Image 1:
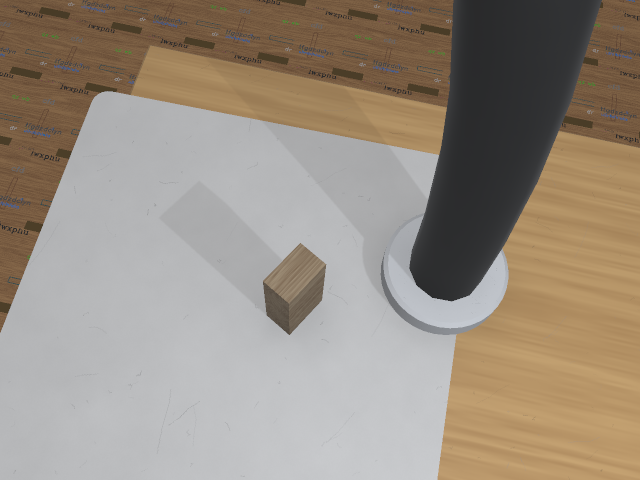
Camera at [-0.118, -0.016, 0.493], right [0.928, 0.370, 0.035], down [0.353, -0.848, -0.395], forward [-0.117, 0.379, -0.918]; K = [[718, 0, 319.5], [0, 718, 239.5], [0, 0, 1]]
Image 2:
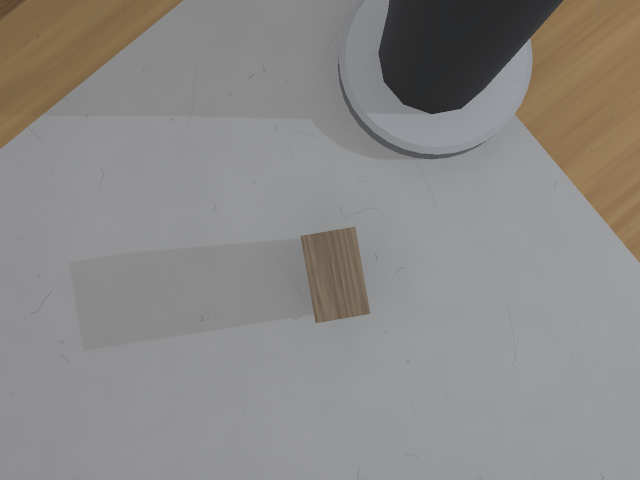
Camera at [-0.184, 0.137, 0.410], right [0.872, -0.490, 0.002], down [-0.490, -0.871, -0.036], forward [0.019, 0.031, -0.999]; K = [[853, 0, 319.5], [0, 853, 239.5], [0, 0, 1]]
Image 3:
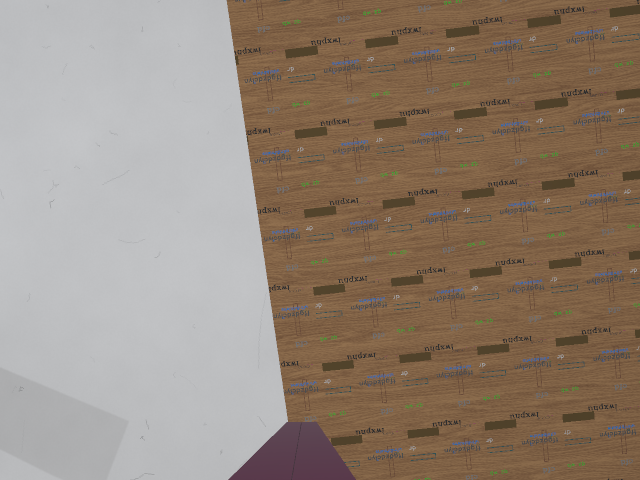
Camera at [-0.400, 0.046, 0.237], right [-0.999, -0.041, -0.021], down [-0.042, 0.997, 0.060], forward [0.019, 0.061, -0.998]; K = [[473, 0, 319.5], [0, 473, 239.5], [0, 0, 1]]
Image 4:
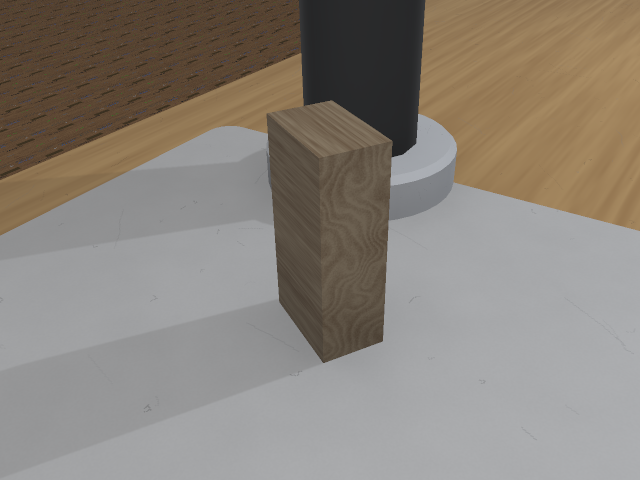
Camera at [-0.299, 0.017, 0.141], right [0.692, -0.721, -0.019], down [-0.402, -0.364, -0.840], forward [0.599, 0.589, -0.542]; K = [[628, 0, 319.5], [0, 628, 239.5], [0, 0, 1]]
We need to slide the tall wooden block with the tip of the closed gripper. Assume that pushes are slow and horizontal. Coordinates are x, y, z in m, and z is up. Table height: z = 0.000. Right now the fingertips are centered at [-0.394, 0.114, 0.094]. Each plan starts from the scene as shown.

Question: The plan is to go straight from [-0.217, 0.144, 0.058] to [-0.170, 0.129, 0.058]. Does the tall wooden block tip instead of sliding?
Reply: Yes.

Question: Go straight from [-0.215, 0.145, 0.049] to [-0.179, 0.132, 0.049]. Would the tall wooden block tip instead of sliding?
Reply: Yes
